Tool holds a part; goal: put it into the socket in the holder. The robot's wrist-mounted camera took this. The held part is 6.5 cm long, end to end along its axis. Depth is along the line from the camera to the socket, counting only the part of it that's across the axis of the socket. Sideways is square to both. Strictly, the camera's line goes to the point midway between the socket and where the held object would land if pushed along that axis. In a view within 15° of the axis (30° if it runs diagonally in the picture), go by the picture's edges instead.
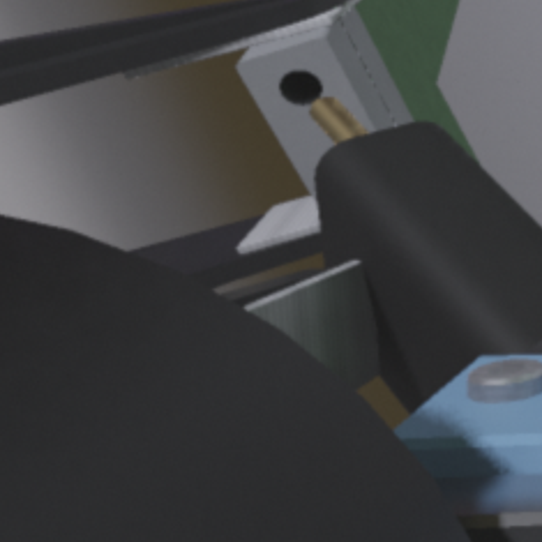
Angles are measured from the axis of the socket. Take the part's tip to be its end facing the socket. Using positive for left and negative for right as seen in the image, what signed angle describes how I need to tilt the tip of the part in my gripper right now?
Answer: -31°
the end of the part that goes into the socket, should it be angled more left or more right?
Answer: right
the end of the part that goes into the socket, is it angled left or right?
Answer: left
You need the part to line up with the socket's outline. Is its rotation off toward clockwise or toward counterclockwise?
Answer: It's off toward clockwise.
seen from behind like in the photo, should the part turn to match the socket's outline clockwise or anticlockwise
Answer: anticlockwise
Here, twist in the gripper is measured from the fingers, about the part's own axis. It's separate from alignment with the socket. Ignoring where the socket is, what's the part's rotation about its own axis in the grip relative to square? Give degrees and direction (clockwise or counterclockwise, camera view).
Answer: 17° clockwise
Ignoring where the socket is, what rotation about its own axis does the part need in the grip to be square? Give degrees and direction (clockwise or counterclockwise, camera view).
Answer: 17° counterclockwise
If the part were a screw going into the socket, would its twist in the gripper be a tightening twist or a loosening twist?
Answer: It would be a tightening twist of 17 degrees.
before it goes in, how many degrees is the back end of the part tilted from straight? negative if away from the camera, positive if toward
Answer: -9°
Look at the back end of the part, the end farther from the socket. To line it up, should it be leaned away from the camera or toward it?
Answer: Toward it
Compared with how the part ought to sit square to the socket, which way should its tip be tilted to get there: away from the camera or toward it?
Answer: Away from the camera
